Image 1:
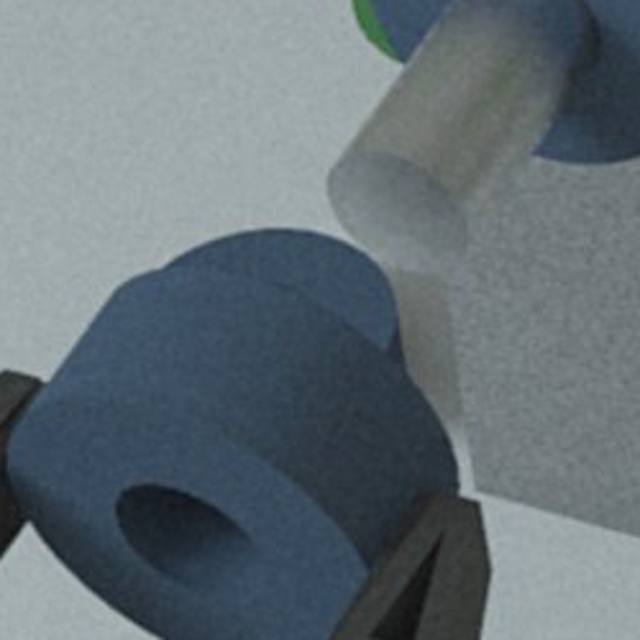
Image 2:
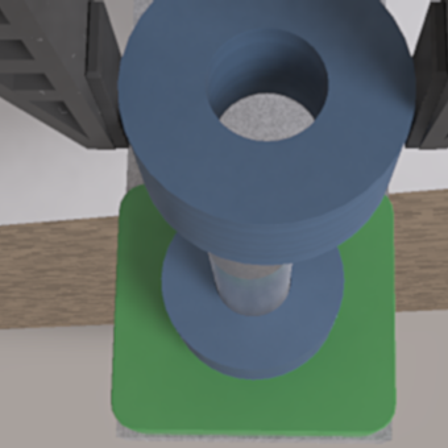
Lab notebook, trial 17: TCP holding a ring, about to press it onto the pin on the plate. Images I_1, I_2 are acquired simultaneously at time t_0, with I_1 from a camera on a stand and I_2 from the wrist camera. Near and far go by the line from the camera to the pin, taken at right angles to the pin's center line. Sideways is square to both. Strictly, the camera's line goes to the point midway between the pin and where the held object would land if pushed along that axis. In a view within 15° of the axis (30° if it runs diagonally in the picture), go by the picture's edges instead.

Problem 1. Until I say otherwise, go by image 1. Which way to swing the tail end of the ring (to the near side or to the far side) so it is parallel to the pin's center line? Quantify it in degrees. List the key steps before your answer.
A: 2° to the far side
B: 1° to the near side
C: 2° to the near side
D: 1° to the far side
If it were straight, the ring would be seen about 56° from end-on
It's seen about 58° from end-on
Its tail end leans 58 - 56 = 2° to the far side, so its leading end points to the near side
Final answer: C
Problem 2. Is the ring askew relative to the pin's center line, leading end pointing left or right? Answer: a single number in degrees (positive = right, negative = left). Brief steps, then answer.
Leading end at (278,412)
10 mm back along its center line: (232,481)
If it were straight, that would be at (232,479)
The difference has a component of 2.0 px right
At about 9.83 px/mm, that's 2.0 / 9.83 = 0.2 mm
Its tail end leans asin(0.2 / 10) = 1° that way, so its leading end points left
Final answer: -1
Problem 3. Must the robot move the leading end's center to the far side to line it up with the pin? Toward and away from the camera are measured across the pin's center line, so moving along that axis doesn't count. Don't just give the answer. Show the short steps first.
Image 1: leading end at (278,412), pin at (397,212)
Image 2: leading end at (266,142), pin at (249,235)
Let g be the gap along the axis, d the offset away from image 1's camera, and s the offset to the right in image 1
s ≈ 1.6 mm
In image 1 it looks 24.1 mm out along the axis: 0.78 g + 0.62 d = 24.1
In image 2 it looks 3.8 mm across the axis (right is positive): 0.58 d - 0.82 s = 3.8
Solving: g = 23.9 mm, d = 8.8 mm
Final answer: No
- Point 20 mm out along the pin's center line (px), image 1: (310,337)
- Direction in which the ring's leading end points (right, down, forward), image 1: [0.39, -0.69, 0.61]
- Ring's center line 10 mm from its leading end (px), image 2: (266,113)
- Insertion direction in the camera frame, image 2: [0.00, 0.16, 0.99]
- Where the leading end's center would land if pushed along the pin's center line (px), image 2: (266,193)
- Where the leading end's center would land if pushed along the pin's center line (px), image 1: (380,263)
